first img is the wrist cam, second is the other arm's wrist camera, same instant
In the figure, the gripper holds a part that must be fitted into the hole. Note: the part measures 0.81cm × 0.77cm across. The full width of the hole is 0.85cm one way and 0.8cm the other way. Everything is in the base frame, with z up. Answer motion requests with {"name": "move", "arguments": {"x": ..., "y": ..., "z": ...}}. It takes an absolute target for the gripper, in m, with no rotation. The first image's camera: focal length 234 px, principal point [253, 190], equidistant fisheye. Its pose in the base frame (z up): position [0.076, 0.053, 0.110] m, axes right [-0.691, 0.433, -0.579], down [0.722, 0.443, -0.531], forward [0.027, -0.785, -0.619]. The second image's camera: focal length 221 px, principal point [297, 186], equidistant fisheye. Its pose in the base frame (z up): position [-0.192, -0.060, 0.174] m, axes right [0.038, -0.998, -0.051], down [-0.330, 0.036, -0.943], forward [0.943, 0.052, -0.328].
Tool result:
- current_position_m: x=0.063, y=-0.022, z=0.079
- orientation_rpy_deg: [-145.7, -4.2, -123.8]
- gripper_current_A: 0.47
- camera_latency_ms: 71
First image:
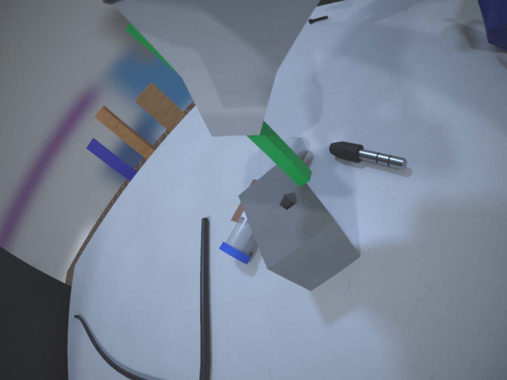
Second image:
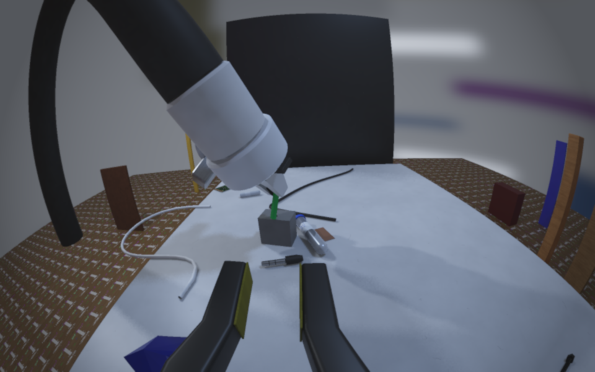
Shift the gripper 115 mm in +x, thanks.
{"name": "move", "arguments": {"x": 0.178, "y": -0.022, "z": 0.079}}
